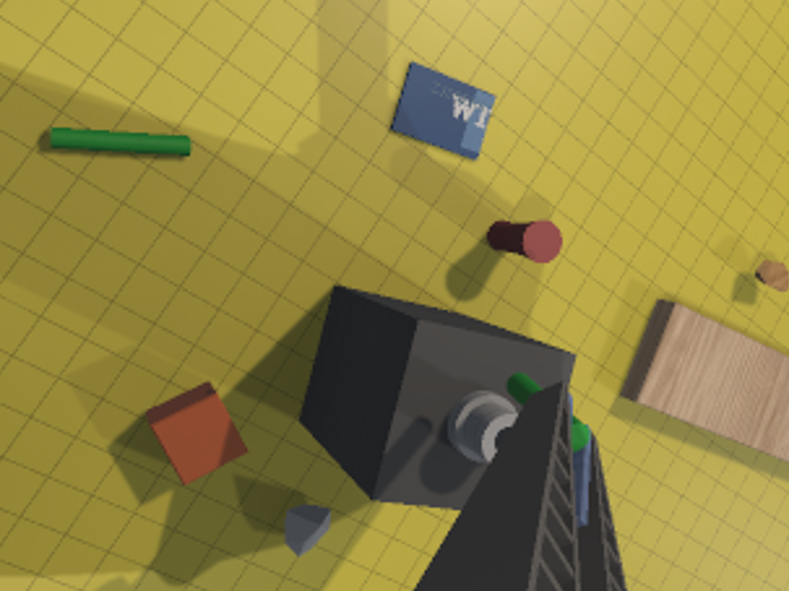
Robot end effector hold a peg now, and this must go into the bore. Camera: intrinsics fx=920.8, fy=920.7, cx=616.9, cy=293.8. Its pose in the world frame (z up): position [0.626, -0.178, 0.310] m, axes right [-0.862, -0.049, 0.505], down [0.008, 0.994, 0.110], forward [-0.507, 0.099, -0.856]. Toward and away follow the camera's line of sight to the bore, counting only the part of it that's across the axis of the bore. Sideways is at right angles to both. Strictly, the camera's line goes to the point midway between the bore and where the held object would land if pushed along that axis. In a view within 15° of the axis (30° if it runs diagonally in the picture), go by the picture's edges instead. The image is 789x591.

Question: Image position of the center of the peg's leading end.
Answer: (518, 384)
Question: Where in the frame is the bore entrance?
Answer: (508, 441)
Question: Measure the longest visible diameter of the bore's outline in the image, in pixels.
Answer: 30
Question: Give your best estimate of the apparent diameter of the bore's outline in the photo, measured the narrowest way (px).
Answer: 26
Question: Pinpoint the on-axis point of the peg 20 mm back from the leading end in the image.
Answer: (548, 412)
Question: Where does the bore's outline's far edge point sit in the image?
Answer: (519, 447)
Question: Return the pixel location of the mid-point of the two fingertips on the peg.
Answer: (564, 417)
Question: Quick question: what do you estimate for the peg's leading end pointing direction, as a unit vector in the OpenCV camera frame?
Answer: [-0.42, -0.21, 0.88]
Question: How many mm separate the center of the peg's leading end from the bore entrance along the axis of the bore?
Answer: 9.1 mm
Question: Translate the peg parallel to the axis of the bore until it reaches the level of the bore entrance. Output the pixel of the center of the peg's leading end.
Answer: (502, 377)
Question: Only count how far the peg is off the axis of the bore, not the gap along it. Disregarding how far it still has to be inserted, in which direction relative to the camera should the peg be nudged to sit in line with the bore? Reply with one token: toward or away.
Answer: away
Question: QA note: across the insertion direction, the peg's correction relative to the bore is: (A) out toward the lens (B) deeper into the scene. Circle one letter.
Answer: B
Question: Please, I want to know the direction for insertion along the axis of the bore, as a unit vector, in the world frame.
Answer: [0.00, 0.00, -1.00]
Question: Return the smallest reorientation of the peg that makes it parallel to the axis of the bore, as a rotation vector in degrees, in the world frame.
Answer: [6, -5, 0]
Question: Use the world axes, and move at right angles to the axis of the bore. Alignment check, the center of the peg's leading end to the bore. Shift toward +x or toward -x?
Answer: -x
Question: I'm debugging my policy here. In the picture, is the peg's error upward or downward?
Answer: Upward
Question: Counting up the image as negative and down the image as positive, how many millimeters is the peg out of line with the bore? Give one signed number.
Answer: -12.9 mm
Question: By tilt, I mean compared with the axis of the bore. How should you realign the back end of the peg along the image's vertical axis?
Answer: Tilt it up
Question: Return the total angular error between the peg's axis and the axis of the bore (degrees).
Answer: 7
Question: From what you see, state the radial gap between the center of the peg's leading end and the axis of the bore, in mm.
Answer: 16.2
